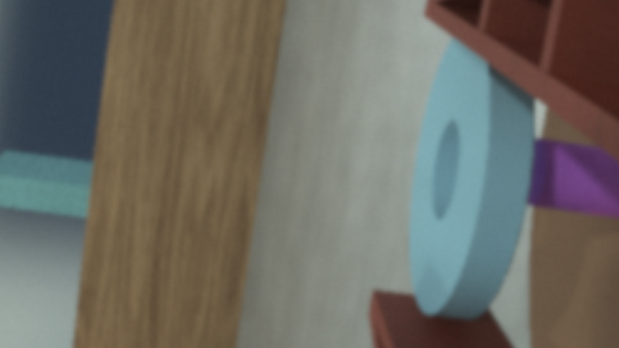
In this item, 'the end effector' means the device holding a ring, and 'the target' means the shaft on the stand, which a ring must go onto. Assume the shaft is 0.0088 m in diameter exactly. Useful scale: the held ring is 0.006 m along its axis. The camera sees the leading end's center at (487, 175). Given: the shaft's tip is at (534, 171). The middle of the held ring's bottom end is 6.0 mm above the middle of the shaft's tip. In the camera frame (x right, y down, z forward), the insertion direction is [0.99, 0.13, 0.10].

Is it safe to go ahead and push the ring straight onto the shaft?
Yes. It's lined up and straight, so slide it straight on.

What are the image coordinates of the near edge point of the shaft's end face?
(545, 173)

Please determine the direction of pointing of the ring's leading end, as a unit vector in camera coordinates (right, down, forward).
[0.99, 0.13, 0.10]

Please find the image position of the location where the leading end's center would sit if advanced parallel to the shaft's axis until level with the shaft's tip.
(531, 182)
